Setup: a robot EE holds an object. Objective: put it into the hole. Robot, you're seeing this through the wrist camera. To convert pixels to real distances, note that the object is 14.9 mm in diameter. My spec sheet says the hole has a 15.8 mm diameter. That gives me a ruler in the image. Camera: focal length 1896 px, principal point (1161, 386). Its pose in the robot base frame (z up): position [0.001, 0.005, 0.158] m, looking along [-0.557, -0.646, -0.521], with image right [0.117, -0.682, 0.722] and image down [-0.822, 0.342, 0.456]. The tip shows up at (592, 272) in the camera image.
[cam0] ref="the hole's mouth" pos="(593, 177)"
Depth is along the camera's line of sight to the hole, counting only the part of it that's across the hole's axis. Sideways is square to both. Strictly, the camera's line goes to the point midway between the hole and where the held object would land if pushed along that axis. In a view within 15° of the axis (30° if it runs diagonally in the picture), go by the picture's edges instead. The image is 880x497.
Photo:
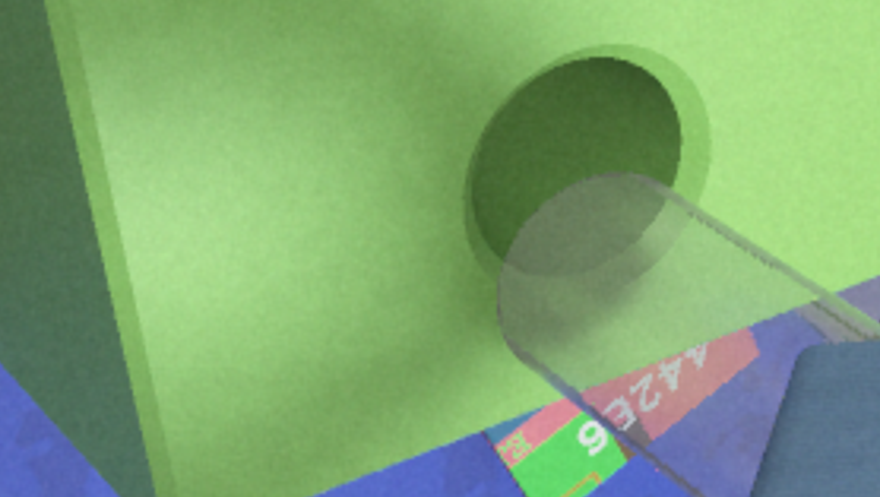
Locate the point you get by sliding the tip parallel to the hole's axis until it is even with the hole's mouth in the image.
(574, 258)

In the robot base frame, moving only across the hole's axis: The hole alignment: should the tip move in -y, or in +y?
-y

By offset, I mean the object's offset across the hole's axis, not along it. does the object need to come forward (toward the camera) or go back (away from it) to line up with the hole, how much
forward, 2.9 mm

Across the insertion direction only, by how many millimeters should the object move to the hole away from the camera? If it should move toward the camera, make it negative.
-2.9 mm

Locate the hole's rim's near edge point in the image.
(514, 117)

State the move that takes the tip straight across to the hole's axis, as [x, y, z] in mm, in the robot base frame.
[5.6, -1.8, 0.0]

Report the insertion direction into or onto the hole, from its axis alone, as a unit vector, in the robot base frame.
[0.00, 0.00, -1.00]

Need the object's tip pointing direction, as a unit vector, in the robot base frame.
[-0.05, -0.02, -1.00]

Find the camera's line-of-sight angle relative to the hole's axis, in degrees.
41

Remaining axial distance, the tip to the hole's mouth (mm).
2.2 mm

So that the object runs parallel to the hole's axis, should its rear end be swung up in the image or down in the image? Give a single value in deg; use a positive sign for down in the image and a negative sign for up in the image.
1

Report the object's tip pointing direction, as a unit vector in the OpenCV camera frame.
[-0.71, -0.42, 0.56]

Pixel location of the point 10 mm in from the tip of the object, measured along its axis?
(678, 334)

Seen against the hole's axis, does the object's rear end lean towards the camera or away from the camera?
Towards
